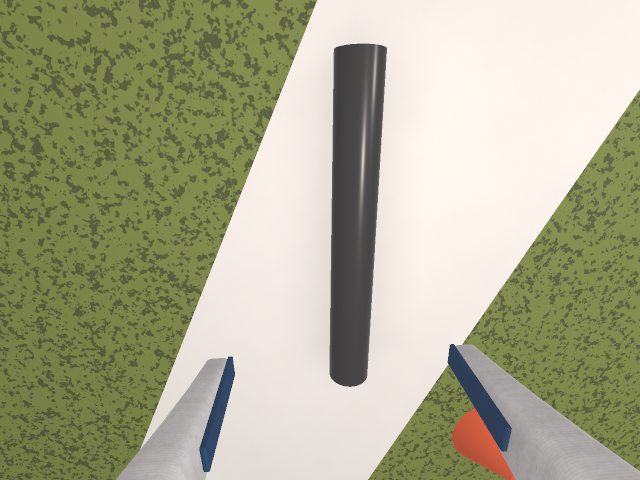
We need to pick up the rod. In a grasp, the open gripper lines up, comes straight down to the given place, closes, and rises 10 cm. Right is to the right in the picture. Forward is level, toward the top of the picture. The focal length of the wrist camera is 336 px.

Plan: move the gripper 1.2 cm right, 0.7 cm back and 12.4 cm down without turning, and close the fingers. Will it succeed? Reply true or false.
true

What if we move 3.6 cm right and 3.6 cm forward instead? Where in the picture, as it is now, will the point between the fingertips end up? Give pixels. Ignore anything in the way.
(469, 250)

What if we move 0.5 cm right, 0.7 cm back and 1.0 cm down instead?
(353, 355)

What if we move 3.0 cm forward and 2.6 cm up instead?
(359, 325)

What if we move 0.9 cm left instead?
(313, 360)
